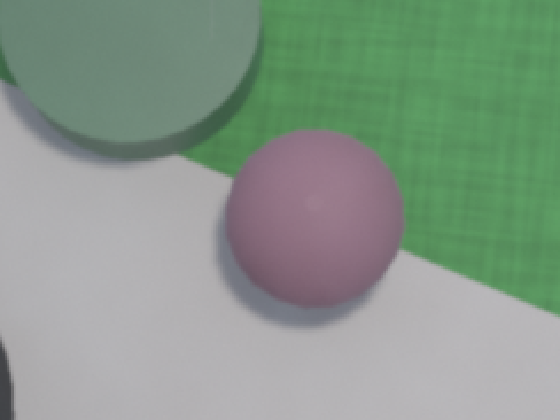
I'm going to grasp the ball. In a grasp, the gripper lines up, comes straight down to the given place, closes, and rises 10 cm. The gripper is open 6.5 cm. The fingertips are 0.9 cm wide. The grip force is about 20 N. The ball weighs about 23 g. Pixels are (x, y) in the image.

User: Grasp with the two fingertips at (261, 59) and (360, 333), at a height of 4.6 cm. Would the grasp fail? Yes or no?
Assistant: Yes
